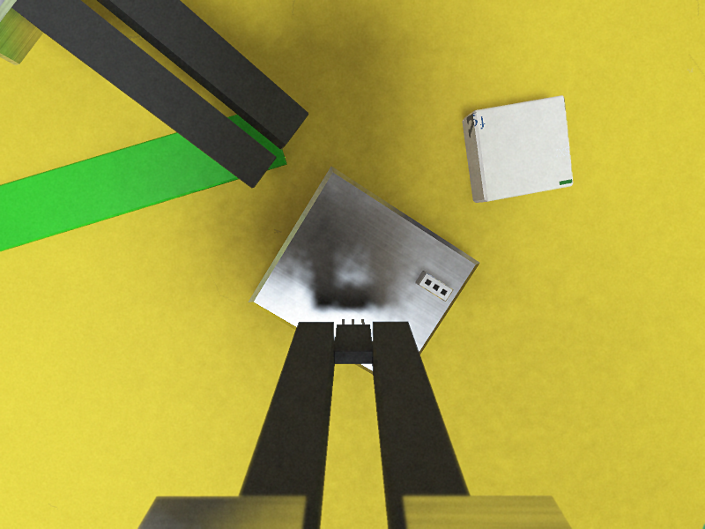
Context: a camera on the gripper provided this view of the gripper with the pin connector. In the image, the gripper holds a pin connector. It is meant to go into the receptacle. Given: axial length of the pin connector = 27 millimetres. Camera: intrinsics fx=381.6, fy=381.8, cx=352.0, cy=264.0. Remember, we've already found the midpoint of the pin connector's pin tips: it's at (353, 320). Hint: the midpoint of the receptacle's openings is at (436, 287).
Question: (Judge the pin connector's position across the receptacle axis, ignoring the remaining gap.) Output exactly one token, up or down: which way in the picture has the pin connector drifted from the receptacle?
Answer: down
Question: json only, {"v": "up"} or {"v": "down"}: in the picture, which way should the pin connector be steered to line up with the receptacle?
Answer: {"v": "up"}
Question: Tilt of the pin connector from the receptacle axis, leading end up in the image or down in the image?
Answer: up
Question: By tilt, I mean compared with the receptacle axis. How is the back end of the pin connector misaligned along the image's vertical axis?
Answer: Tilted down
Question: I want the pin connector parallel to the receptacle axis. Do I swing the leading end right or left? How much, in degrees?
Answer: left, 4.2°
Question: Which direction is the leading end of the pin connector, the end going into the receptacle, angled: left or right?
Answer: right
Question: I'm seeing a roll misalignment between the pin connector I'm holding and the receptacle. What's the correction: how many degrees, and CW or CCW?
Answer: 32.4° CW
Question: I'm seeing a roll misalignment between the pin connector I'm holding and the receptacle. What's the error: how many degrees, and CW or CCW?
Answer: 32.4° CCW
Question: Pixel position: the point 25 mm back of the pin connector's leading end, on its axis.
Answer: (353, 353)
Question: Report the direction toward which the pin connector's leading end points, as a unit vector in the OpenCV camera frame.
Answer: [0.00, -0.25, 0.97]
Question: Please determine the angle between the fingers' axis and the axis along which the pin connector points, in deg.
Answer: 0.0°
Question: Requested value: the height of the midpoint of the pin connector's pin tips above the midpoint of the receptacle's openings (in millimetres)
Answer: 1 mm
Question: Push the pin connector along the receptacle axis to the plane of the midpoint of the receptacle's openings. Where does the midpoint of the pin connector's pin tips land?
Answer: (353, 320)
